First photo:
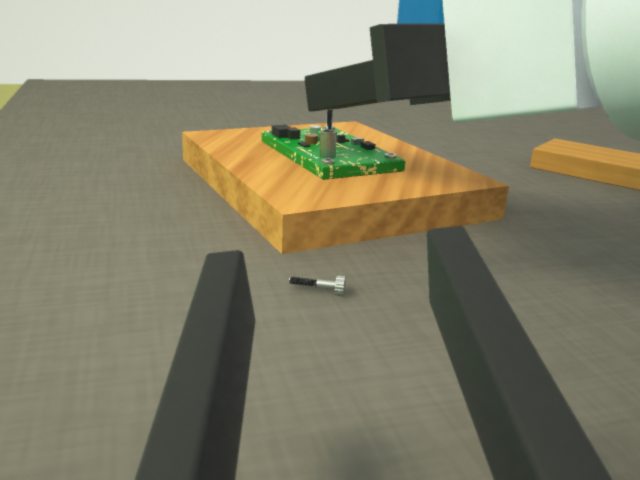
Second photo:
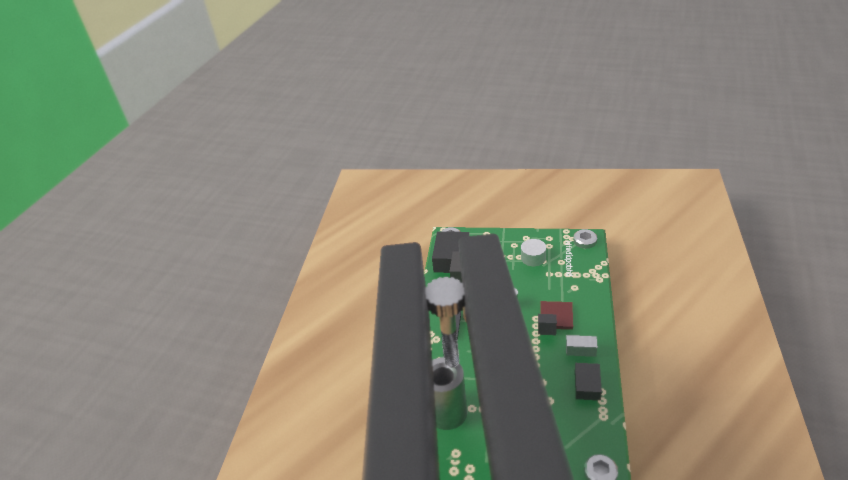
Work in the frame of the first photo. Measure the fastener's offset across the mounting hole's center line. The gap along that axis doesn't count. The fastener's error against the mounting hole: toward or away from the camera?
Away

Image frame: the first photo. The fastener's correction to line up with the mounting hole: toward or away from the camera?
Toward

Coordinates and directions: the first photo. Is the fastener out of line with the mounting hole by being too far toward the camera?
No
